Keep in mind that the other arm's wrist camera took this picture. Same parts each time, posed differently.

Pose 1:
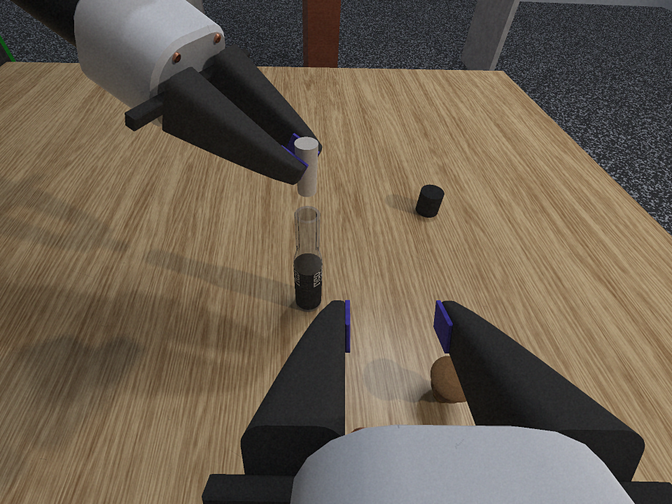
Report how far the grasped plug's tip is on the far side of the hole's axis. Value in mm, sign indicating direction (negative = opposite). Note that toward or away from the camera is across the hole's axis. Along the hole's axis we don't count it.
0
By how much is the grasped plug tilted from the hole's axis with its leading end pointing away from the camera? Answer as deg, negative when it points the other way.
0.0
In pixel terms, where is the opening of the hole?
[307, 214]
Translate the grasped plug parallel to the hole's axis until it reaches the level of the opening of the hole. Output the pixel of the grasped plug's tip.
[307, 214]

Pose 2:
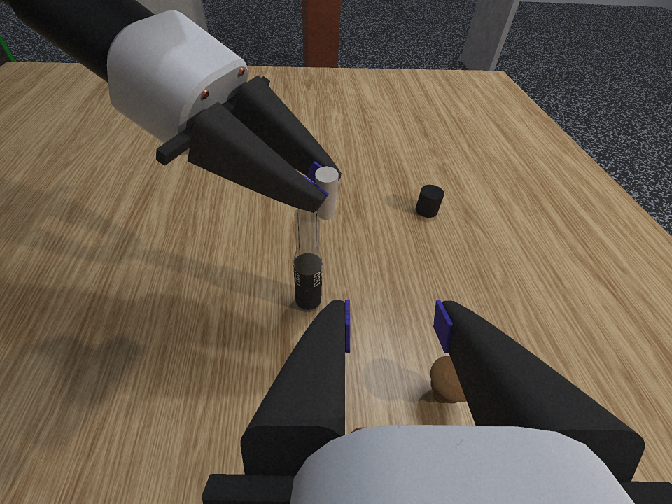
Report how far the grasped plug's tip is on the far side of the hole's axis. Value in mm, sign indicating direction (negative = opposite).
-5
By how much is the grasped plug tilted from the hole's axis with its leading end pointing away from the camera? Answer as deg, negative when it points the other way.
6.9
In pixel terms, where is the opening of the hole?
[307, 214]
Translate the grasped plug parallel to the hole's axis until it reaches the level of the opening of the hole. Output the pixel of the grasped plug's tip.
[325, 219]

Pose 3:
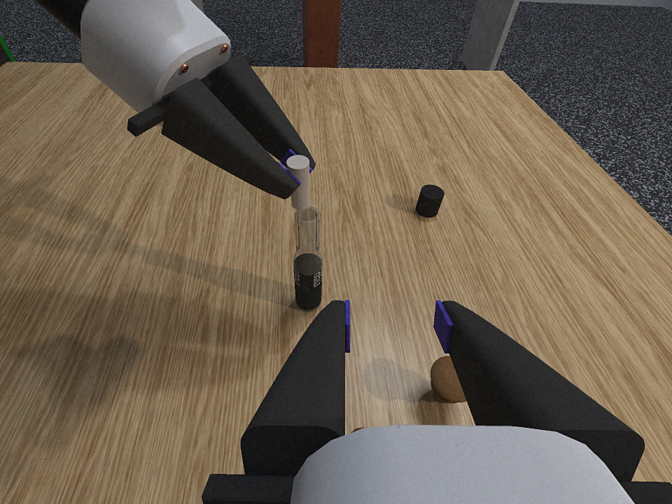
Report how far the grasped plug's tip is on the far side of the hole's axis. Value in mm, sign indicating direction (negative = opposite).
3
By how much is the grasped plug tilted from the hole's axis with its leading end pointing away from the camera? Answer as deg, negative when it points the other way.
3.0
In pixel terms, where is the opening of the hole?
[307, 214]
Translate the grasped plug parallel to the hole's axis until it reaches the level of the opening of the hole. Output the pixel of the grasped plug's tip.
[300, 211]

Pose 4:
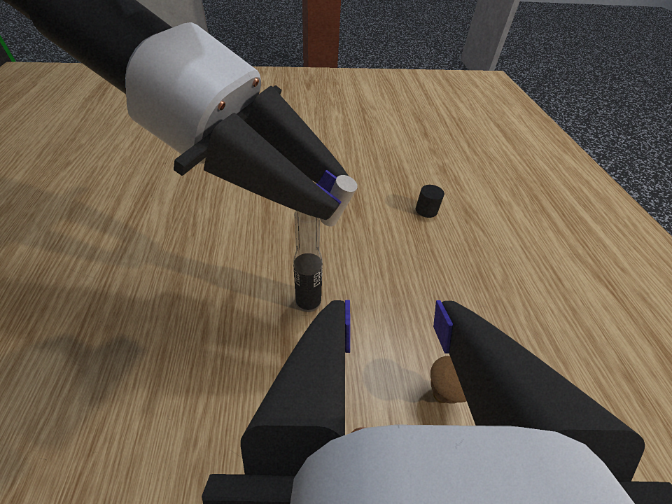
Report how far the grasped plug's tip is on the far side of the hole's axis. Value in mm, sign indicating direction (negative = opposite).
-7
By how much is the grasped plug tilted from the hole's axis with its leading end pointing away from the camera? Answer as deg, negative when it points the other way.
5.6
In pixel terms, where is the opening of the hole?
[307, 214]
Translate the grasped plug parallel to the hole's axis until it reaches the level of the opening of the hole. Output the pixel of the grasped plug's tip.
[328, 221]

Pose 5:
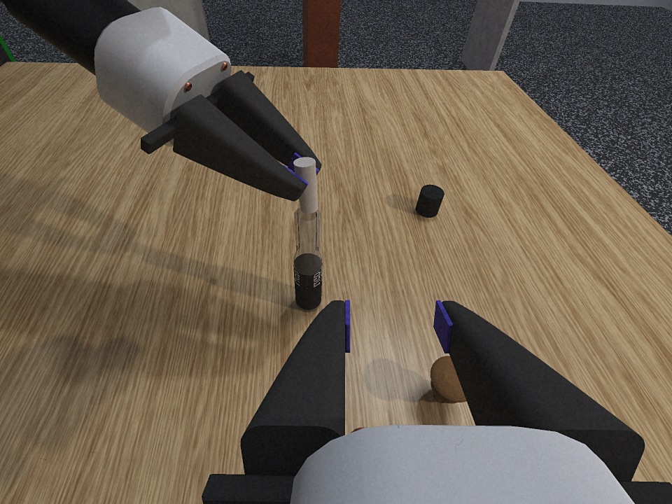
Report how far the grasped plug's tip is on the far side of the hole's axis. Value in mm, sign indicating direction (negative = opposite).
2
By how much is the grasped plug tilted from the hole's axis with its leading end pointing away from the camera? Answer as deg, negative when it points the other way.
-7.9
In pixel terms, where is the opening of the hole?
[307, 214]
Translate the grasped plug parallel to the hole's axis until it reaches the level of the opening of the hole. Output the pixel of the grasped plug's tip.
[309, 212]

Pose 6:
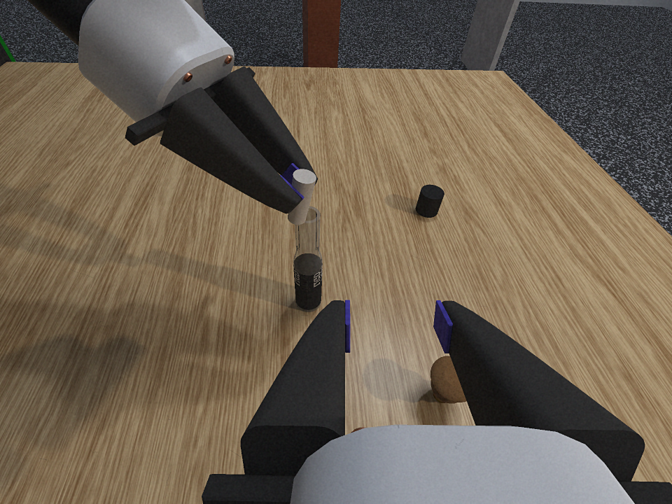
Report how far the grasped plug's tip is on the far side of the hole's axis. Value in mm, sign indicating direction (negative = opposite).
-9
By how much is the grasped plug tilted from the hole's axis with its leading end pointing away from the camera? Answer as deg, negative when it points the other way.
1.0
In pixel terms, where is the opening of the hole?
[307, 214]
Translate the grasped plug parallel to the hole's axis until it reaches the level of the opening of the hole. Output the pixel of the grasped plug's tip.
[296, 223]

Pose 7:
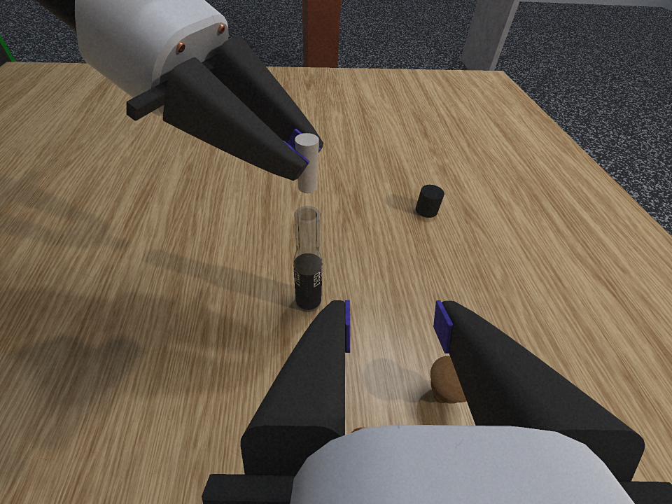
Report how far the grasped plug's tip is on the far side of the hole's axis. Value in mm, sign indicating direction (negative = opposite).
2
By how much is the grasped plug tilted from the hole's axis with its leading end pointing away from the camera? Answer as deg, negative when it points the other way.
0.0
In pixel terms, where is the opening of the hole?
[307, 214]
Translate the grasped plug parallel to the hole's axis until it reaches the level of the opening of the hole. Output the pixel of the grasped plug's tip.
[307, 212]

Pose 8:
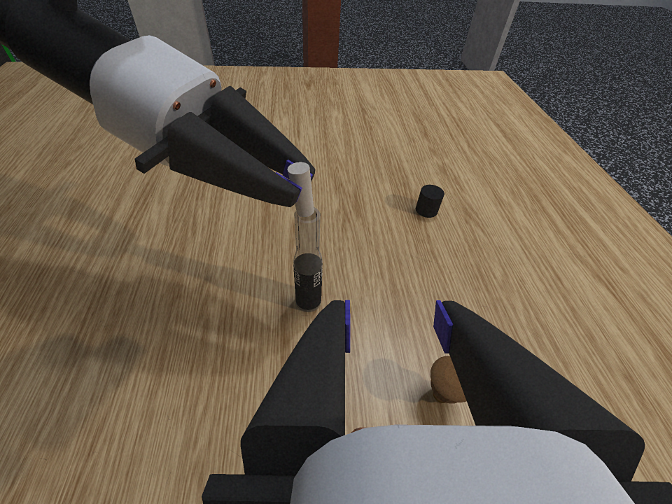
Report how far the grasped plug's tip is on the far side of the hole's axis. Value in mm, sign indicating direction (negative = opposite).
2
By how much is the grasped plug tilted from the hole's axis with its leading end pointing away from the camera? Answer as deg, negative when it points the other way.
-2.8
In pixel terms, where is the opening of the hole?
[307, 214]
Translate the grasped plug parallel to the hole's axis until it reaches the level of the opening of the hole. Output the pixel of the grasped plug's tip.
[305, 212]
